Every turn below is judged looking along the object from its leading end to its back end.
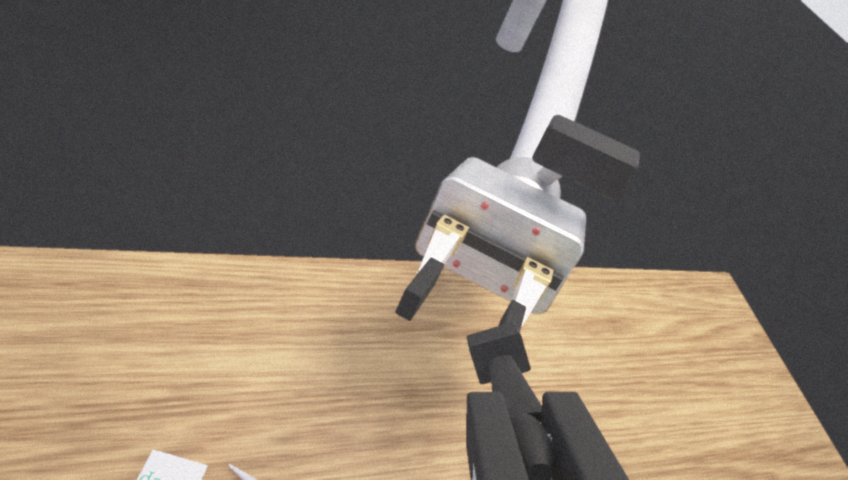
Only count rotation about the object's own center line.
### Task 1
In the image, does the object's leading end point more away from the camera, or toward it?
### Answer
Away
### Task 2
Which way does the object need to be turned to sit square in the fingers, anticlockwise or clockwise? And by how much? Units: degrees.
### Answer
Anticlockwise, 17°
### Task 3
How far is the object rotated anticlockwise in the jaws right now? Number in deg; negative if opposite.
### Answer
-17
